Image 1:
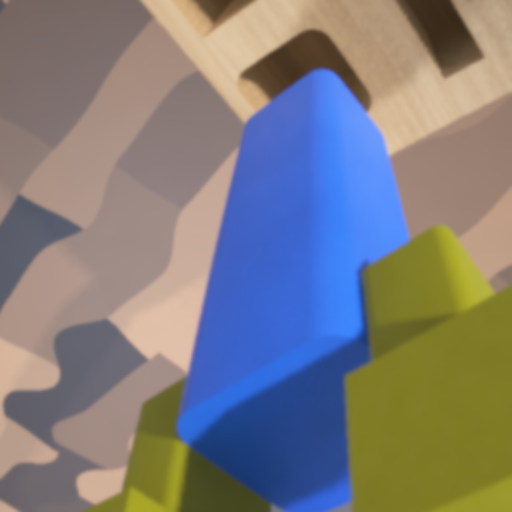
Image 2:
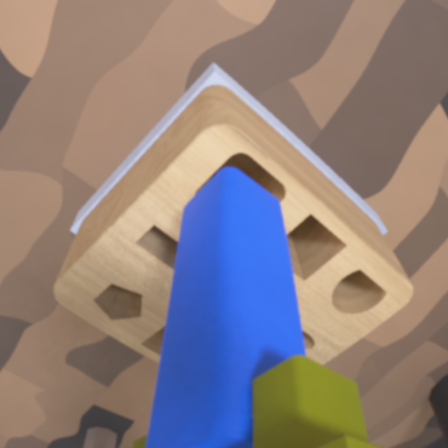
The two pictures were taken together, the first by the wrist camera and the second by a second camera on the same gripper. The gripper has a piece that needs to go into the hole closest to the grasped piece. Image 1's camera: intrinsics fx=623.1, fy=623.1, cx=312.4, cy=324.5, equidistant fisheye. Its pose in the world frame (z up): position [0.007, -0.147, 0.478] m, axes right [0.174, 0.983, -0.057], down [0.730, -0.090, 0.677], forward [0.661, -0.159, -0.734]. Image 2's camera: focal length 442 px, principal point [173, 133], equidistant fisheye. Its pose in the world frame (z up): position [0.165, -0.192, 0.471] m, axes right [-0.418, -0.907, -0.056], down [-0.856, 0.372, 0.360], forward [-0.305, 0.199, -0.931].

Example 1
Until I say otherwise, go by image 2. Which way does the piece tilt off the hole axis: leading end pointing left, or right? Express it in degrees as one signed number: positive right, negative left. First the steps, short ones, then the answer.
Leading end at [231, 209]
50 mm back along its center line: [232, 303]
If it were straight, that would be at [241, 296]
The difference has a component of 9.3 px left
At about 3.38 px/mm, that's 9.3 / 3.38 = 2.8 mm
Its tail end leans asin(2.8 / 50) = 3° that way, so its leading end points right
So: 3
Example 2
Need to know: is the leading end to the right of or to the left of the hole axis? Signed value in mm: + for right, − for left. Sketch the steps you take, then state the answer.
Leading end at [231, 209], hole at [240, 195]
Gap along the axis ≈ 19.4 mm
Pushed straight in, it lands at [229, 186]
Its miss has a component of 10.3 px left
Scale that way ≈ 2.32 px/mm
Offset = 10.3 / 2.32 = 4.4 mm
So: -4.4
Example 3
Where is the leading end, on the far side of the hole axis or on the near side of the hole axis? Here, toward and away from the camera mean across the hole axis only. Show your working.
Image 2: leading end at [231, 209], hole at [240, 195]
Image 1: leading end at [314, 135], hole at [304, 92]
Let g be the gap along the axis, d the offset away from image 2's camera, and s the offset to the right in image 2
s ≈ -4.4 mm
In image 2 it looks 5.2 mm out along the axis: 0.49 g + 0.87 d + 0.02 s = 5.2
In image 1 it looks 11.3 mm out along the axis: 0.37 g - 0.92 d + 0.1 s = 11.3
Solving: g = 19.5 mm, d = -4.9 mm
So: near side
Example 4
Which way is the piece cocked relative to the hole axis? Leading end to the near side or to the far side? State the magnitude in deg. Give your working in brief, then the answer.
If it were straight, the piece would be seen about 31° from end-on
It's seen about 34° from end-on
Its tail end leans 34 - 31 = 3° to the far side, so its leading end points to the near side
So: near side, 3°
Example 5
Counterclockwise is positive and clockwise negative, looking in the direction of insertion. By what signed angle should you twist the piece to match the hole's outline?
-3°
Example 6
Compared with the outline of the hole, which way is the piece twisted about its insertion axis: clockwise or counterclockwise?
It's twisted counterclockwise.
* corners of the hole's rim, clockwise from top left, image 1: [229, 79], [318, 20], [379, 107], [292, 157]
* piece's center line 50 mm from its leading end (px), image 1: [315, 230]
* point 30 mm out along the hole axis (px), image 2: [246, 233]
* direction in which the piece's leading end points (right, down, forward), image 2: [0.10, -0.41, 0.90]
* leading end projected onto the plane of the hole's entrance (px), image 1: [318, 108]
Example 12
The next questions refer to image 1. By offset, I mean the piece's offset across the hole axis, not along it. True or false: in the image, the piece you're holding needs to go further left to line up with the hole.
True
